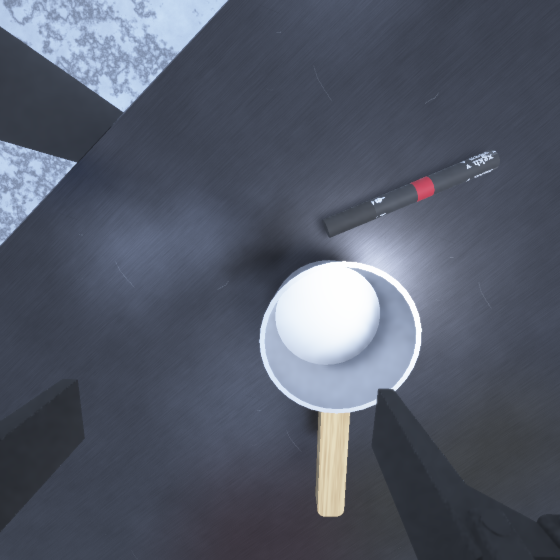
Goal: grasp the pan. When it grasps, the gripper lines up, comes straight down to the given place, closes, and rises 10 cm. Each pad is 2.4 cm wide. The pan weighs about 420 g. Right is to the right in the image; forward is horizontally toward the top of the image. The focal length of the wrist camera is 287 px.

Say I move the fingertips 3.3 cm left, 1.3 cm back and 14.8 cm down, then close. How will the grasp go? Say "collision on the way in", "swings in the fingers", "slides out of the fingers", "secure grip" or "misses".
secure grip

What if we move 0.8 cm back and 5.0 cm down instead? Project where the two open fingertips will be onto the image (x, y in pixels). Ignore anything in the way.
[148, 361] and [343, 367]

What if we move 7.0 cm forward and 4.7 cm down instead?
[128, 211] and [351, 219]

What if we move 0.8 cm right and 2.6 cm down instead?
[140, 371] and [374, 378]

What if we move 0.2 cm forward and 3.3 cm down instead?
[128, 360] and [352, 367]

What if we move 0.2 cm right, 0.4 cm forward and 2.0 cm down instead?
[118, 371] and [364, 379]

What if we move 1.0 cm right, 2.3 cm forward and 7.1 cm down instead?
[176, 295] and [354, 300]
